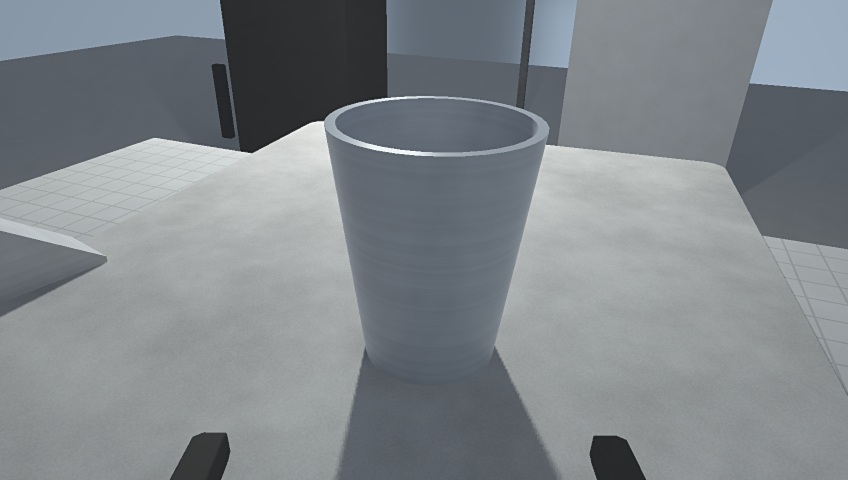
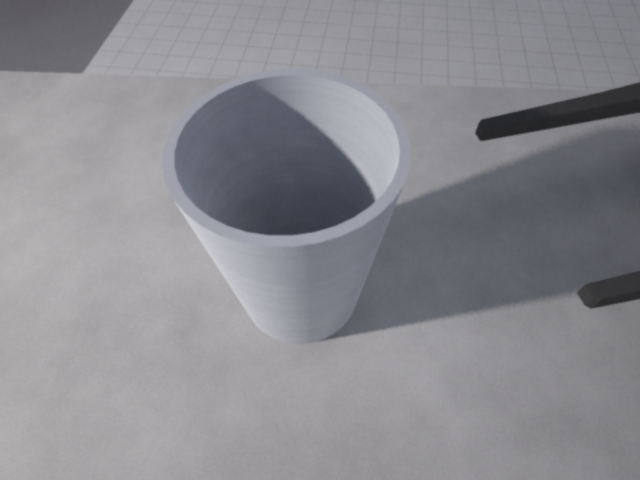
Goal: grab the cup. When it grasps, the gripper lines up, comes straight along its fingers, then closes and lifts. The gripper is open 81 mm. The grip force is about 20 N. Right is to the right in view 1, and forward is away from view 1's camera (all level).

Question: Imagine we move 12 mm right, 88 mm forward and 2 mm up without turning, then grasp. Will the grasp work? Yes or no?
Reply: Yes

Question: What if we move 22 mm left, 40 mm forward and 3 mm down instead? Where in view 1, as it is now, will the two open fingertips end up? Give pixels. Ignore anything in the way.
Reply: [198, 341] and [477, 344]

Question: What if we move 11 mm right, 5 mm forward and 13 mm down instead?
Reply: [289, 466] and [622, 469]
